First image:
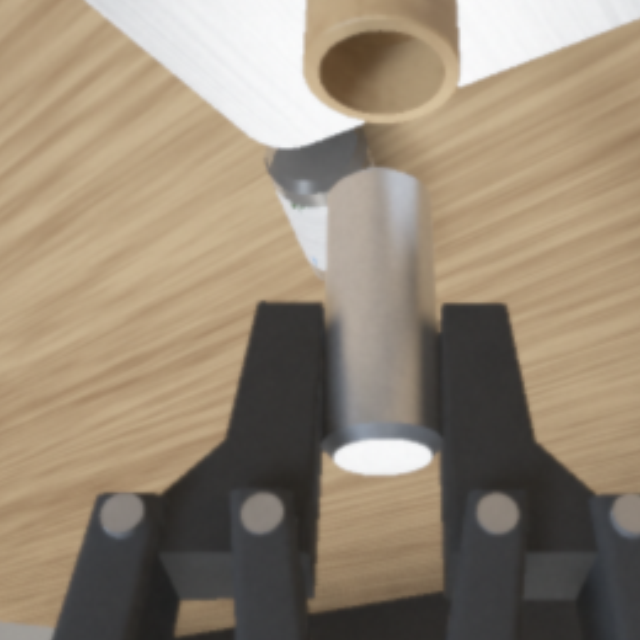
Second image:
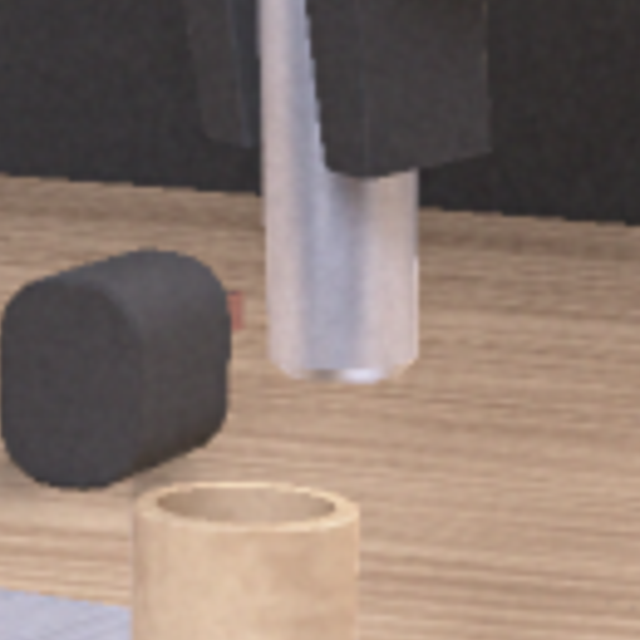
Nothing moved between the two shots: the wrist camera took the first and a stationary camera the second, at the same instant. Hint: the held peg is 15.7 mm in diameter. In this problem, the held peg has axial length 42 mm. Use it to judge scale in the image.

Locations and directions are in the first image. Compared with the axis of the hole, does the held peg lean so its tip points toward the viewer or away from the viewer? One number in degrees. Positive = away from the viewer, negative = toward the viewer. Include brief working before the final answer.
If it were straight, the held peg would be seen about 56° from end-on
It's seen about 54° from end-on
Its back end leans 56 - 54 = 2° toward the viewer, so its tip points away from the viewer
Answer: 2
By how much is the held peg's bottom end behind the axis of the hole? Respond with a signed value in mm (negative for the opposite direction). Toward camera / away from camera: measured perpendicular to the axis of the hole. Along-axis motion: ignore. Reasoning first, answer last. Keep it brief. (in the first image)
The first image: tip at (379, 193), hole at (382, 75)
The second image: tip at (344, 371), hole at (246, 504)
Let g be the gap along the axis, d the offset away from the first image's camera, and s the offset to the right in the first image
s ≈ -0.4 mm
In the first image it looks 17.5 mm out along the axis: 0.76 g + 0.65 d = 17.5
In the second image it looks 9.9 mm across the axis (right is positive): 0.87 d - 0.5 s = 9.9
Solving: g = 13.5 mm, d = 11.1 mm
Answer: 11.1
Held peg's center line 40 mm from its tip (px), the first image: (382, 444)
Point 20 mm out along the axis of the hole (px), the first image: (381, 187)
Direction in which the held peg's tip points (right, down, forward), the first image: [-0.03, -0.85, 0.52]
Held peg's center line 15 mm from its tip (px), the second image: (340, 227)
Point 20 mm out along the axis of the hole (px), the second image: (250, 313)
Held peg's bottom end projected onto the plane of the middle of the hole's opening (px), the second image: (340, 497)
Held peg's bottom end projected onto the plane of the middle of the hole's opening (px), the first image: (379, 122)
